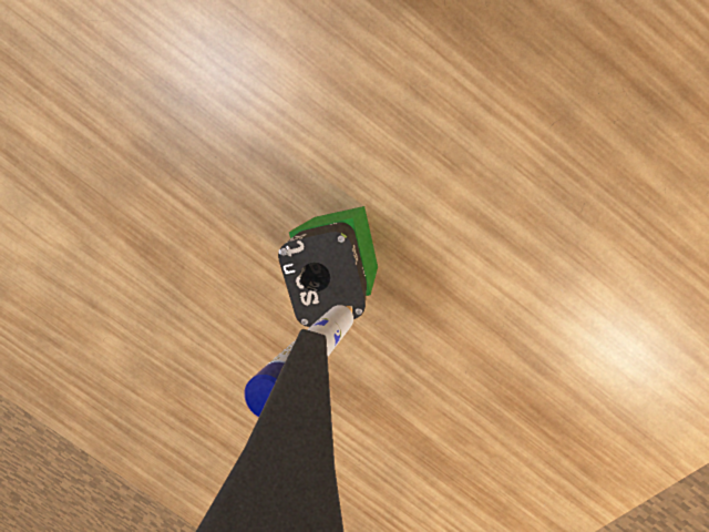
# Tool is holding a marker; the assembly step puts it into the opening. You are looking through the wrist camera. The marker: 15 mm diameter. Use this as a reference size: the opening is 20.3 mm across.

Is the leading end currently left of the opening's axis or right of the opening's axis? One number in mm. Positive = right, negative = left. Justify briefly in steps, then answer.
Leading end at (351,306), opening at (315,277)
Gap along the axis ≈ 9.7 mm
Pushed straight in, it lands at (351,301)
Its miss has a component of 42.7 px right
Scale that way ≈ 1.51 px/mm
Offset = 42.7 / 1.51 = 28.3 mm
So: +28.3
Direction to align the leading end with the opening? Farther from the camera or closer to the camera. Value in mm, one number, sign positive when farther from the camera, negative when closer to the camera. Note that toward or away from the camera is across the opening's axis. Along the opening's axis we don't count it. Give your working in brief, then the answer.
Leading end at (351,306), opening at (315,277)
Gap along the axis ≈ 9.7 mm
Pushed straight in, it lands at (351,301)
Its miss has a component of 11.2 px farther from the camera
Scale that way ≈ 1.42 px/mm
Offset = 11.2 / 1.42 = 7.9 mm
So: -7.9
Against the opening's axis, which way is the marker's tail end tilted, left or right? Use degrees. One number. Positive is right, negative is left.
-12
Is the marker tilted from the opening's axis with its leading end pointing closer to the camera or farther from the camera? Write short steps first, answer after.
Leading end at (351,306)
50 mm back along its center line: (328,331)
If it were straight, that would be at (344,345)
The difference has a component of 7.2 px closer to the camera
At about 1.82 px/mm, that's 7.2 / 1.82 = 4.0 mm
Its tail end leans asin(4.0 / 50) = 5° that way, so its leading end points farther from the camera
So: farther
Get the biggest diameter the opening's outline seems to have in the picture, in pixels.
31
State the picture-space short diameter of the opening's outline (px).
29
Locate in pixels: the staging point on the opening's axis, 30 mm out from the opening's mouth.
(306,292)
